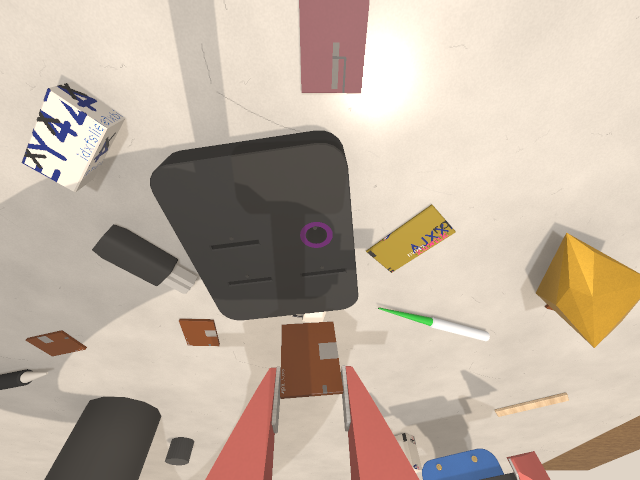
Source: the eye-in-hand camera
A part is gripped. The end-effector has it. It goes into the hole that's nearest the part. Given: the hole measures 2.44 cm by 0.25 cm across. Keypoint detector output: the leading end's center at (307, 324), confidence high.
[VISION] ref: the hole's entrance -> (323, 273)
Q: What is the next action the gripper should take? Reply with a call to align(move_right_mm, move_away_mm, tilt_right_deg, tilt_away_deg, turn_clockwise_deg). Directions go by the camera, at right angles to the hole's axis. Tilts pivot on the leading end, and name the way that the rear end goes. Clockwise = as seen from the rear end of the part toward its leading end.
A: align(8.4, -1.4, -3, 0, -9)
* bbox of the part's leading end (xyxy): [281, 321, 333, 327]
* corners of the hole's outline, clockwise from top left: (301, 274), (345, 269), (345, 272), (301, 277)
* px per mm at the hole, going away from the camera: 1.3
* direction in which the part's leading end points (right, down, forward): [-0.08, -0.62, 0.78]
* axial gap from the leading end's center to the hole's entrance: 31.7 mm
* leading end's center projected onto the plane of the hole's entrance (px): (308, 275)
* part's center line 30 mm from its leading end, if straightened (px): (307, 390)
